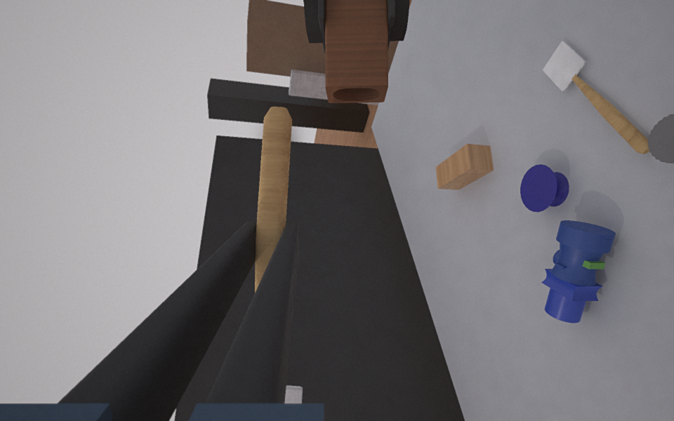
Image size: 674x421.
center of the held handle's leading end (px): [278, 108]
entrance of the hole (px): [356, 94]
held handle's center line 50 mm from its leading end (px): [270, 241]
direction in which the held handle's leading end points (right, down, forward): [0.05, -1.00, 0.07]

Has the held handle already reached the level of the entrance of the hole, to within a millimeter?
yes
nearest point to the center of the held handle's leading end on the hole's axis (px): [356, 96]
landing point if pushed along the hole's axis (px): [278, 107]

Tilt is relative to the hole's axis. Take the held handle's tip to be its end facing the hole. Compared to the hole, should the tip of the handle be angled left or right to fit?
Left.

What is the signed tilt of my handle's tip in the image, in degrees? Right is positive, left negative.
3°

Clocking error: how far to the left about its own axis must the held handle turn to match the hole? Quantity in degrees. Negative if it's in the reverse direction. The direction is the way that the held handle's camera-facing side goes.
-1

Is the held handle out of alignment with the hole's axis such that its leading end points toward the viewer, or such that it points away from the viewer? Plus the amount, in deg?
away, 2 degrees

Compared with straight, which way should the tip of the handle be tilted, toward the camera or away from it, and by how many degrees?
Toward the camera, 2°

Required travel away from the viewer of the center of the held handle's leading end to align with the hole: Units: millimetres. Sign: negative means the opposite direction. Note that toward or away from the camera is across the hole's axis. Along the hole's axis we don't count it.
-15.4
